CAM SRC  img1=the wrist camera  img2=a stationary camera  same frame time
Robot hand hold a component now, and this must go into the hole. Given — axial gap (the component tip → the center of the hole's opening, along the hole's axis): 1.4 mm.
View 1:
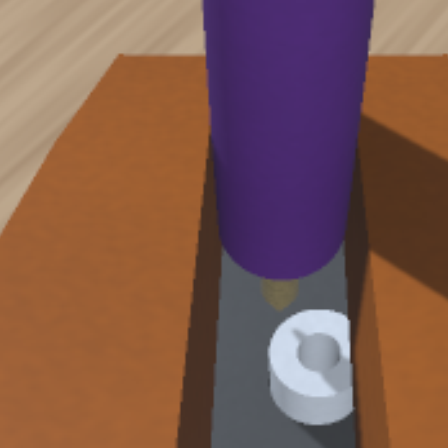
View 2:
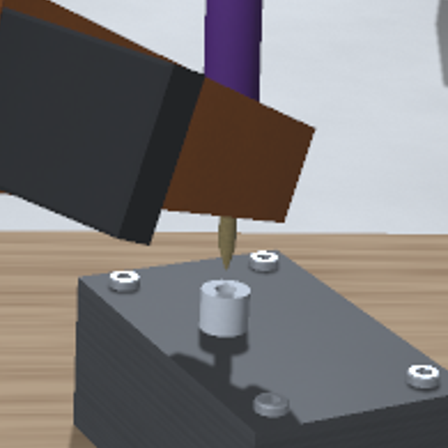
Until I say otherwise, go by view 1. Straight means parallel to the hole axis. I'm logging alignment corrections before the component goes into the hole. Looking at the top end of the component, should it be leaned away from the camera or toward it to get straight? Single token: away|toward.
away
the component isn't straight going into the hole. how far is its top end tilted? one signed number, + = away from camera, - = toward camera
-3°
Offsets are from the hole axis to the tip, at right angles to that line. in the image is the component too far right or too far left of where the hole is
too far left
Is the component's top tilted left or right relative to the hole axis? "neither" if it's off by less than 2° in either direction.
neither
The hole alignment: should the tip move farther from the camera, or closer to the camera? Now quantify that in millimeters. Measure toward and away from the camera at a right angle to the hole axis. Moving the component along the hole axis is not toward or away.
2.9 mm closer
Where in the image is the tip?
(279, 309)
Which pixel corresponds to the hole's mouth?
(319, 352)
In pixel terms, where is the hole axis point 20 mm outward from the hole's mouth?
(327, 226)
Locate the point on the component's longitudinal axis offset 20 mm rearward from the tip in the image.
(282, 190)
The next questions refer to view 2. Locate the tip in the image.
(226, 269)
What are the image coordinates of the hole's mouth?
(225, 289)
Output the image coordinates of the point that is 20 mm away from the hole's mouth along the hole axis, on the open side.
(233, 162)
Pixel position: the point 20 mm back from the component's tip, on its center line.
(229, 146)
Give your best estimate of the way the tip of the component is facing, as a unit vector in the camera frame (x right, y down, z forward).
[-0.05, 0.91, 0.42]
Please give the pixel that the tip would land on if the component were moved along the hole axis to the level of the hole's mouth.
(225, 278)
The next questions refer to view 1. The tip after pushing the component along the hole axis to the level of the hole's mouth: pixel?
(279, 316)
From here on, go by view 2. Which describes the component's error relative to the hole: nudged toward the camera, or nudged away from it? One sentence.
It's nudged away from the camera.
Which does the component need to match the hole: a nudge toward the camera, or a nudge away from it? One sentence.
It needs a nudge toward the camera.
